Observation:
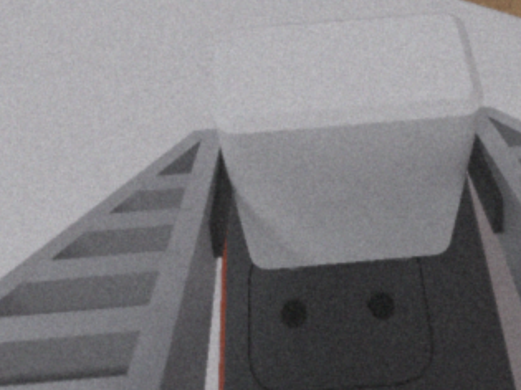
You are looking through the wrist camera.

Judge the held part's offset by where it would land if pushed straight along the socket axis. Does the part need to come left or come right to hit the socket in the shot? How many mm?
Left, 2.5 mm
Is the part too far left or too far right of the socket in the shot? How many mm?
Right, 2.5 mm
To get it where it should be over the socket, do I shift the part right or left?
left
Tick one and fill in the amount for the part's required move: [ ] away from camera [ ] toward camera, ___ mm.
Away from camera, 0.9 mm
